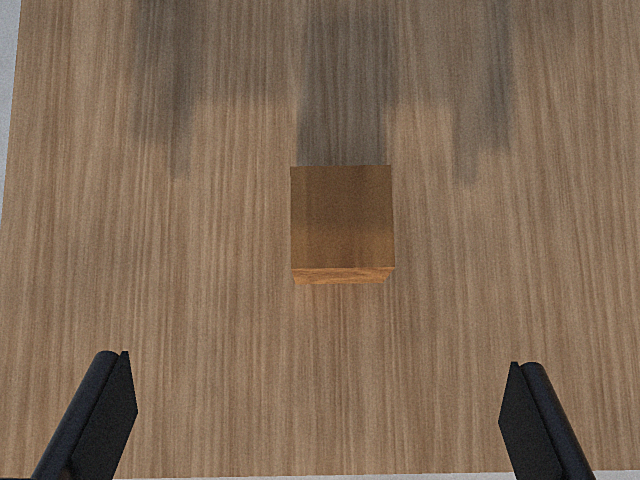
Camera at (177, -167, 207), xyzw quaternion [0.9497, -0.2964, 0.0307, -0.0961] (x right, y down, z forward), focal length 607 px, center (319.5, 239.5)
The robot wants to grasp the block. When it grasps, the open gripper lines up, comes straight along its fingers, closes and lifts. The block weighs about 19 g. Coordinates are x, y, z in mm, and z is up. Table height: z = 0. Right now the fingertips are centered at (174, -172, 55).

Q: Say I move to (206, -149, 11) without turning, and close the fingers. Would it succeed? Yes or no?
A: Yes

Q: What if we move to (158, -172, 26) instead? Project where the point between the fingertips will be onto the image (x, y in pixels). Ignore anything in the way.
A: (273, 415)

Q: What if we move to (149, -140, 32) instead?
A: (183, 339)

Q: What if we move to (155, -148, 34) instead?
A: (215, 351)

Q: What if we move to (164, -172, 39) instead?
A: (287, 407)

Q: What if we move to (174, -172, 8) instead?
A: (320, 380)

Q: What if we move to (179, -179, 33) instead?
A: (348, 394)

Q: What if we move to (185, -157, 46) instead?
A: (323, 313)
